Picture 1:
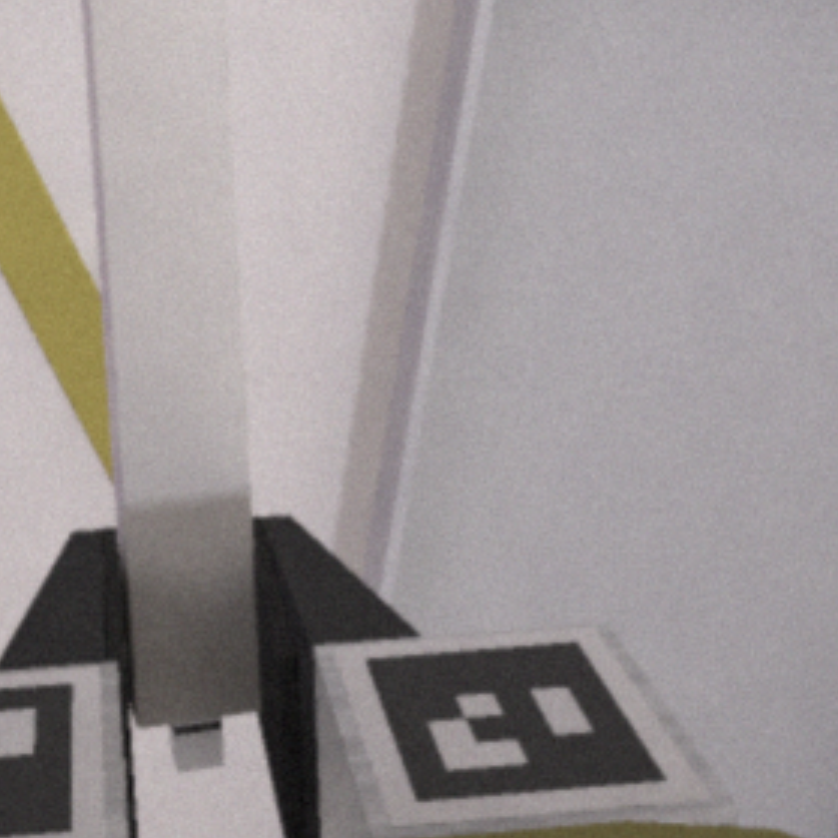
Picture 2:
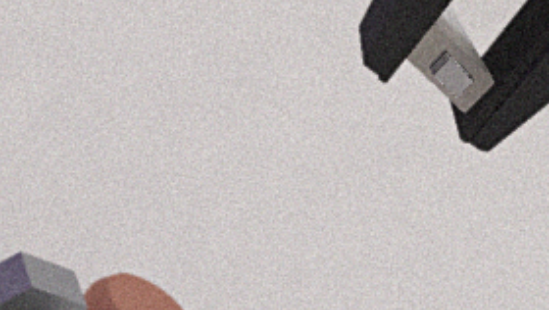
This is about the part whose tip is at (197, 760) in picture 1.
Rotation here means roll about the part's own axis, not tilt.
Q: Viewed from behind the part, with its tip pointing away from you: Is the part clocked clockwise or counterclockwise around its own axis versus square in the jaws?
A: counterclockwise

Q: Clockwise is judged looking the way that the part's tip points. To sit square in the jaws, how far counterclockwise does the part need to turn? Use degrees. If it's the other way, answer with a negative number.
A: -7

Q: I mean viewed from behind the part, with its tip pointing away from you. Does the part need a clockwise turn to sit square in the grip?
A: yes
